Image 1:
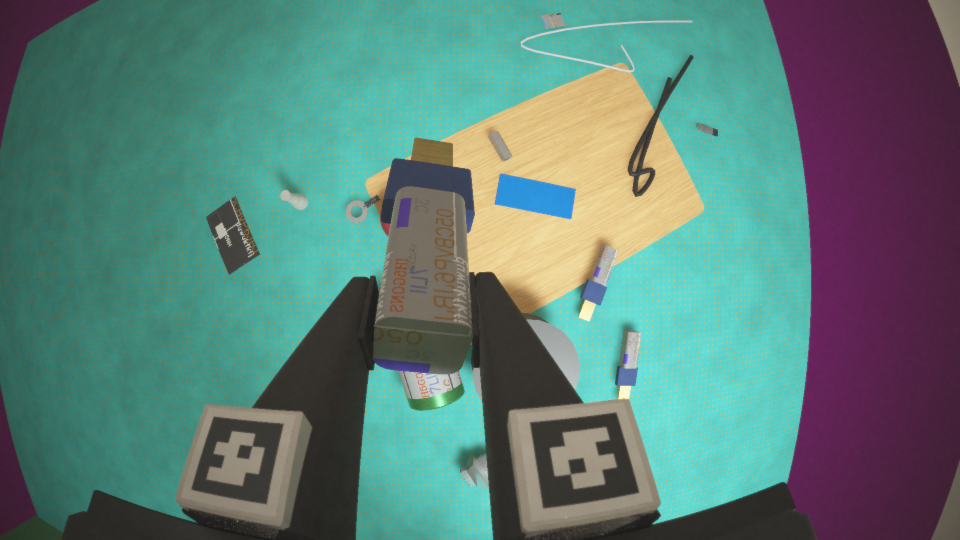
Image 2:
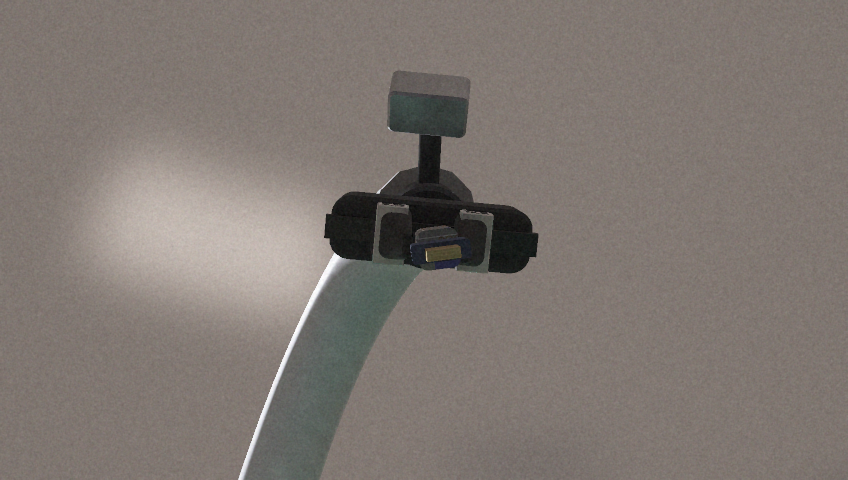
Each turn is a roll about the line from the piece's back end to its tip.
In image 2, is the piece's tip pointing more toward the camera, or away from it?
Toward

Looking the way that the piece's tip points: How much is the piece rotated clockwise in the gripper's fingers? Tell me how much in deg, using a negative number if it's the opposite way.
13
